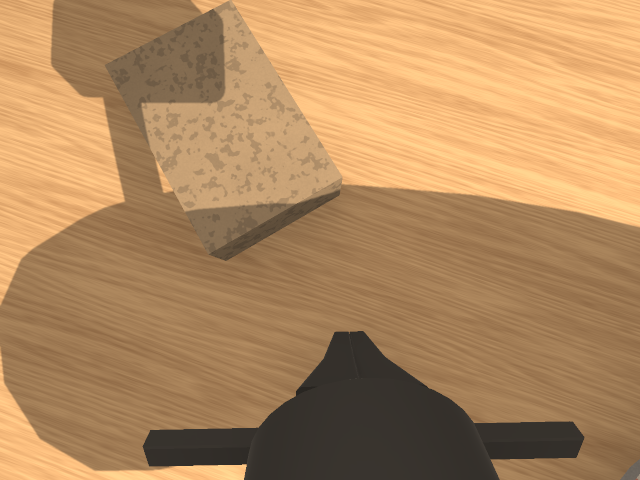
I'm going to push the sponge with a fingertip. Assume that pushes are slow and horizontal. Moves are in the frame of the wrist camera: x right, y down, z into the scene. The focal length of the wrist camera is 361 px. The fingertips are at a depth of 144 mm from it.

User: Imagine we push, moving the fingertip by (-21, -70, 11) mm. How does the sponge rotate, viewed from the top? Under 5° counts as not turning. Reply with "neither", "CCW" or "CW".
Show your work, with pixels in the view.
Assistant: The push goes from (349, 338) to (299, 170).
In the view, it goes mostly up.
The center of mass is at (228, 133).
The push's line passes right of the center of mass.
Pushing up, right of the center of mass, turns it counterclockwise.
Answer: CCW
